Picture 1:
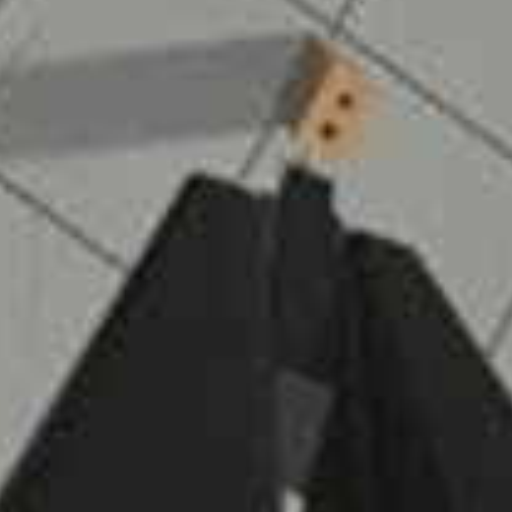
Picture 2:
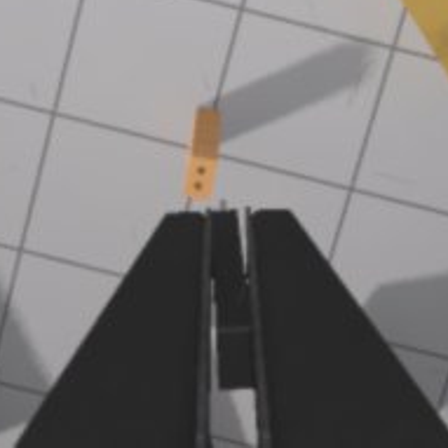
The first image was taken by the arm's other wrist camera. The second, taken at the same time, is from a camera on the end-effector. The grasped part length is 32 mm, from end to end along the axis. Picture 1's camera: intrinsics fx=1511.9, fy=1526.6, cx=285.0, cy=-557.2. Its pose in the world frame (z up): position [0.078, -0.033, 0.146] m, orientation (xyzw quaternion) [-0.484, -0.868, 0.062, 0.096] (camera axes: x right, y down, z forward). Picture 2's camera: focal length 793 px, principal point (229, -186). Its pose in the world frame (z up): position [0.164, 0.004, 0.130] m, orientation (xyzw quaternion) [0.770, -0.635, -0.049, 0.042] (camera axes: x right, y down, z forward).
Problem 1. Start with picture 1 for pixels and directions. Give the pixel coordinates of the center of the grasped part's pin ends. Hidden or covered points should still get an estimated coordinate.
(296, 176)
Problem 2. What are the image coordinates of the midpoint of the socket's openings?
(336, 116)
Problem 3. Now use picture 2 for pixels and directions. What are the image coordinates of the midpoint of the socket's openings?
(200, 178)
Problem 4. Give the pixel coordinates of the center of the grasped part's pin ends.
(222, 211)
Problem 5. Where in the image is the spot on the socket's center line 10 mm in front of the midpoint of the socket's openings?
(196, 219)
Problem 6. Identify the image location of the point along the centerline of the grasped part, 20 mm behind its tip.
(229, 292)
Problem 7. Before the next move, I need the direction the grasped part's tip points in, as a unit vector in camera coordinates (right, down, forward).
[-0.05, 0.04, 1.00]
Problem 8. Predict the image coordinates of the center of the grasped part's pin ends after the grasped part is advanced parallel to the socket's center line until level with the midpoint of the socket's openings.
(225, 161)
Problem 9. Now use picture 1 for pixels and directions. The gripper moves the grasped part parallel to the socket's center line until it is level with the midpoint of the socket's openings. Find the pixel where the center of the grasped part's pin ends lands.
(279, 135)
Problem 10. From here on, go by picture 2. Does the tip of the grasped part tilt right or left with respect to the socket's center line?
Left
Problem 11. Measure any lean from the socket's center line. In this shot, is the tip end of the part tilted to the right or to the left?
It's tilted to the left.
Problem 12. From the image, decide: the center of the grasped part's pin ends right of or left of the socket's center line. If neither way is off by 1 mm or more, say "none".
Right
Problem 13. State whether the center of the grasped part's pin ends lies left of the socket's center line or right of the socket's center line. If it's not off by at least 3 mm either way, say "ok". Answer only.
Right
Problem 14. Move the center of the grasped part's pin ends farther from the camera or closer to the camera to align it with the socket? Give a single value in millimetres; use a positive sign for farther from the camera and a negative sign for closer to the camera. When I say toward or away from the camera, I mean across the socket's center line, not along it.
3.1
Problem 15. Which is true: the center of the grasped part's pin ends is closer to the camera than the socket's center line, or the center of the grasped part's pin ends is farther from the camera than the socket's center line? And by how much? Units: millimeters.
3.1 mm closer
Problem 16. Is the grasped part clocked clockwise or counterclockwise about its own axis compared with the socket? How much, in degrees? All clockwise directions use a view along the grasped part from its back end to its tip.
12° counterclockwise
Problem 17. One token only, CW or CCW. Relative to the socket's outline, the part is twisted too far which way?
CCW
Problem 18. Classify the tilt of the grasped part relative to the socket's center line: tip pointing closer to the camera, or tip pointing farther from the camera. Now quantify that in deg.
10° farther
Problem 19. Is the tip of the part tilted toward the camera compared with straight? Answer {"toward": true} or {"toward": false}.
{"toward": false}
